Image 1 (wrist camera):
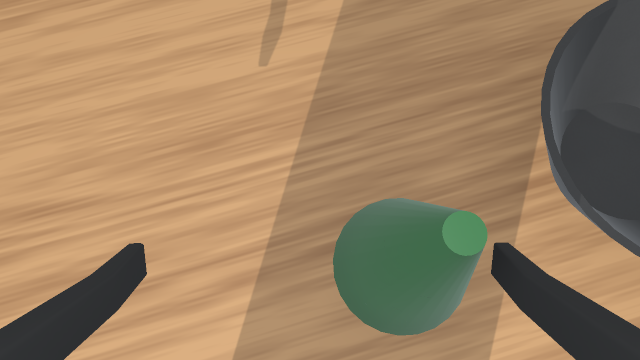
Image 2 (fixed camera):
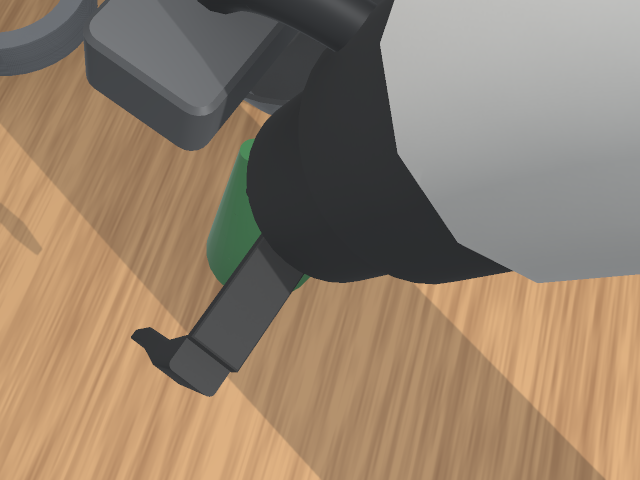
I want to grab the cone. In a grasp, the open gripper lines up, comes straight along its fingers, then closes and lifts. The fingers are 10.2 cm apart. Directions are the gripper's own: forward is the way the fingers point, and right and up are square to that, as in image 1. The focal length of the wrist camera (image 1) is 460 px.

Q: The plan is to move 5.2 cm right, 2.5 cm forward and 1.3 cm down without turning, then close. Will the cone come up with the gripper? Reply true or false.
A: true
